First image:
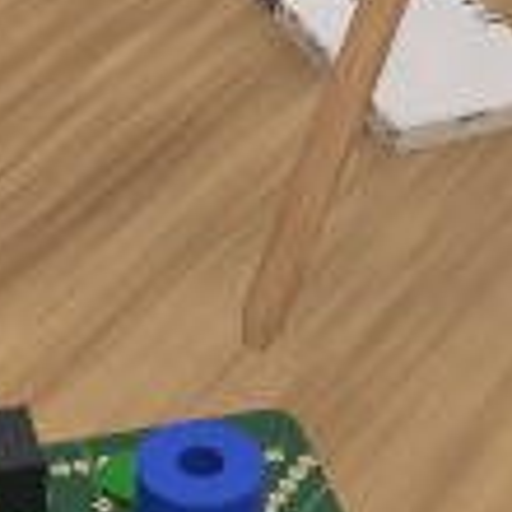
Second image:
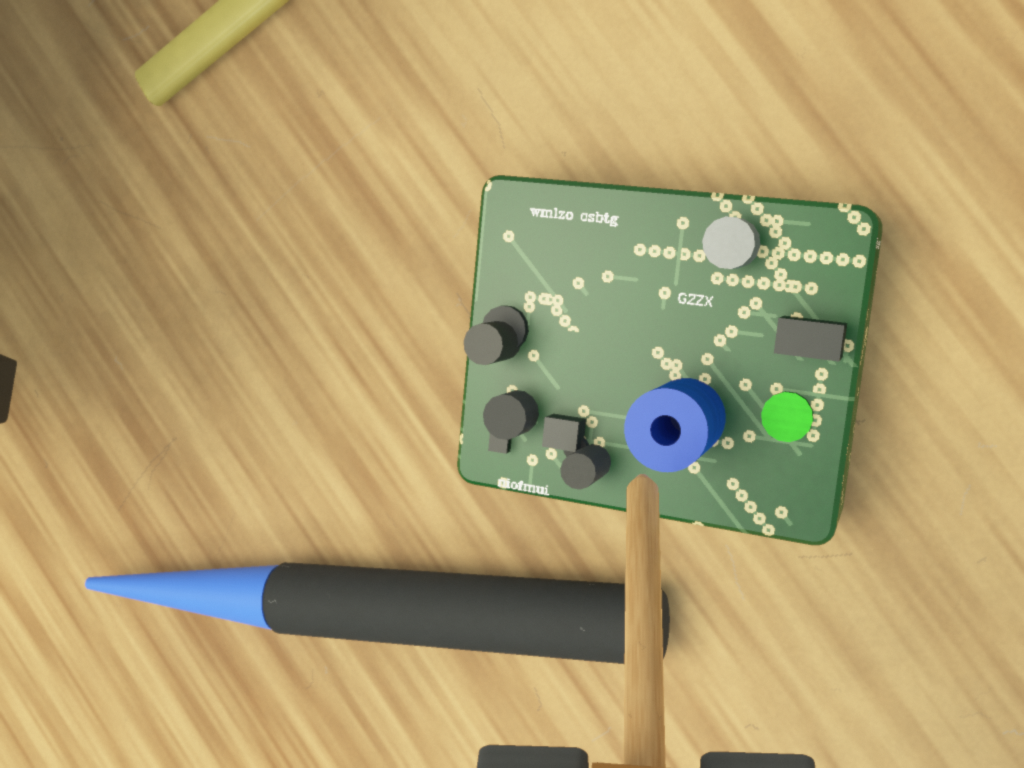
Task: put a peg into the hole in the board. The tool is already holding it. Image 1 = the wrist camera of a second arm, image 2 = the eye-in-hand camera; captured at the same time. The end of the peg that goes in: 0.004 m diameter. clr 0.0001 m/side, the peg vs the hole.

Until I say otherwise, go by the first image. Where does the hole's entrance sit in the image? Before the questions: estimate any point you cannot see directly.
x=200, y=461
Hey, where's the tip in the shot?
x=252, y=347
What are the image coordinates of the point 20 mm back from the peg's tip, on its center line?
x=332, y=135
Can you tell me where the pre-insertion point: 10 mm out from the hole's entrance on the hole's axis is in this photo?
x=201, y=373
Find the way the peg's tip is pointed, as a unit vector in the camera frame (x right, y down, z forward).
[-0.33, 0.93, 0.14]
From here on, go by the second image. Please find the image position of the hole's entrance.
x=665, y=430
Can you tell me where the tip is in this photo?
x=642, y=478
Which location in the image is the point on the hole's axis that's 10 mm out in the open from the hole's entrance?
x=649, y=441
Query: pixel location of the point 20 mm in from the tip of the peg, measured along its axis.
x=643, y=585
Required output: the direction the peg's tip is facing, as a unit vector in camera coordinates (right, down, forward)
[0.10, -0.54, 0.83]
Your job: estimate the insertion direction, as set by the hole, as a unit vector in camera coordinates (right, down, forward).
[0.34, -0.11, 0.93]
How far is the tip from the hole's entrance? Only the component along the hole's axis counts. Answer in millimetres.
11.9 mm
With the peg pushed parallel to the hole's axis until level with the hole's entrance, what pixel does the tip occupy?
x=662, y=463
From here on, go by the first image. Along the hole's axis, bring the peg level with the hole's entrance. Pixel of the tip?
x=249, y=452
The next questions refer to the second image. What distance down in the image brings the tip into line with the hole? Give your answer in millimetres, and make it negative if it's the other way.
-4.6
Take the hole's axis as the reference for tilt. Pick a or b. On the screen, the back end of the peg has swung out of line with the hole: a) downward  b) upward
a
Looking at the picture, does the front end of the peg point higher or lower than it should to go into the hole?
higher
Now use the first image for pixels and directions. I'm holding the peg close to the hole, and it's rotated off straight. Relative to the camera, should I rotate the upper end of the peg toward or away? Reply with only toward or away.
toward
